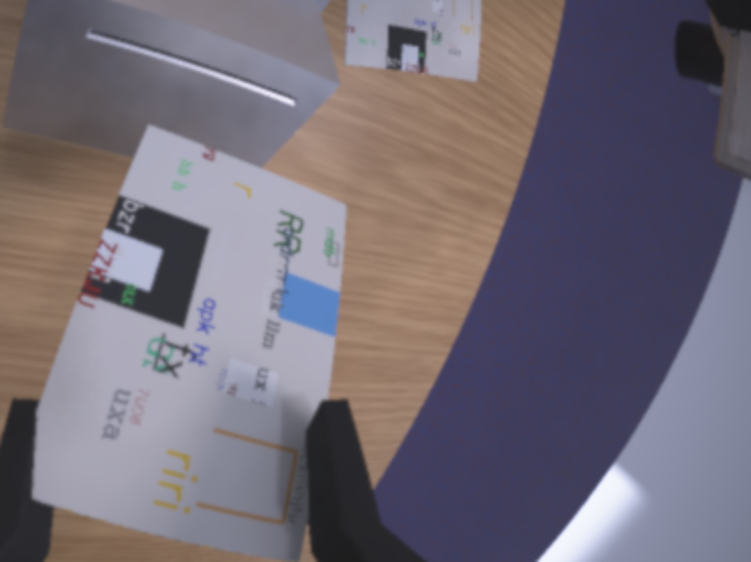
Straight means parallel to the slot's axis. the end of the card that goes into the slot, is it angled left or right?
right

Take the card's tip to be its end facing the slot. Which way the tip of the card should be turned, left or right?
It should be turned to the left.

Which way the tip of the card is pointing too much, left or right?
It points too much to the right.

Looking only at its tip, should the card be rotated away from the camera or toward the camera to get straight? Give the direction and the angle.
Toward the camera, 6.6°

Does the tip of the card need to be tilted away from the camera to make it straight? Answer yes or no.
no

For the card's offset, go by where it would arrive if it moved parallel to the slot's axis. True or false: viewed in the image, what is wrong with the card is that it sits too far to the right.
True

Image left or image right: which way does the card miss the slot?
Image right

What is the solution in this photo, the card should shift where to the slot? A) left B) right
A

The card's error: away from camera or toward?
Away from the camera.

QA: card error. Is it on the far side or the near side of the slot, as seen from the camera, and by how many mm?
Far side, 17.9 mm

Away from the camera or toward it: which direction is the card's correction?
Toward the camera.

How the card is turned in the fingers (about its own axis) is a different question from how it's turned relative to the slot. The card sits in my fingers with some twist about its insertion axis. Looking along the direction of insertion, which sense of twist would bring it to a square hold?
Counterclockwise

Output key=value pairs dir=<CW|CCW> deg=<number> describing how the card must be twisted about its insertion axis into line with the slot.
dir=CW deg=7.6
